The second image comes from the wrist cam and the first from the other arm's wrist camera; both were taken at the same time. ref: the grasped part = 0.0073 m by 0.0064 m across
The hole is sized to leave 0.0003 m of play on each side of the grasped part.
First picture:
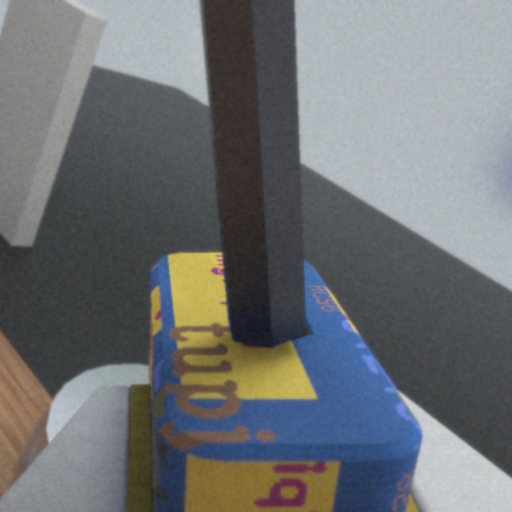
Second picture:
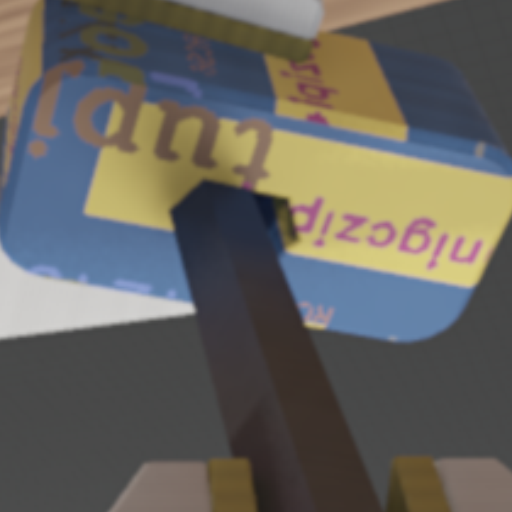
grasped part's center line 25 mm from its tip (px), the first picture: [246, 28]
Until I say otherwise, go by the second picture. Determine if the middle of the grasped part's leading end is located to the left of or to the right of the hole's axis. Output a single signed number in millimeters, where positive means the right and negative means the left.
-2.6
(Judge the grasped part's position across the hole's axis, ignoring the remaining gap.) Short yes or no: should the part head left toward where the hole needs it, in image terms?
No
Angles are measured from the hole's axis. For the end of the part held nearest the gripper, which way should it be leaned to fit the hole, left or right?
left
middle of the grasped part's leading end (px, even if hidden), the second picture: [213, 218]
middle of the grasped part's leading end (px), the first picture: [266, 330]
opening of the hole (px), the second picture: [250, 231]
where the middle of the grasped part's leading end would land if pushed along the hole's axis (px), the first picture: [265, 339]
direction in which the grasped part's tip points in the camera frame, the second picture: [-0.09, -0.45, 0.89]
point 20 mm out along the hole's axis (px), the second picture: [287, 400]
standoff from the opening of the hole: 0.9 mm
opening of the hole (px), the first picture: [269, 322]
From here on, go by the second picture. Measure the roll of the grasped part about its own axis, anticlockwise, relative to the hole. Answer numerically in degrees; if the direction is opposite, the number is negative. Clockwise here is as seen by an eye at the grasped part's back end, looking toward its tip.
-1.4
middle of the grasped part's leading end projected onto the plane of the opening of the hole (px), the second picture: [212, 212]
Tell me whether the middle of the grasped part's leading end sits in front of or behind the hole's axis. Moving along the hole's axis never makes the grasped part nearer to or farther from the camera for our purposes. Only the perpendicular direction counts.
in front
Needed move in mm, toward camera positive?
-2.4 mm
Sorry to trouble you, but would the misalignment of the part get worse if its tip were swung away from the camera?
Yes
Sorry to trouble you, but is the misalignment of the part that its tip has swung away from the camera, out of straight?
Yes
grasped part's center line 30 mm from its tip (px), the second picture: [289, 445]
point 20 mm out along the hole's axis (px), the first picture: [291, 102]
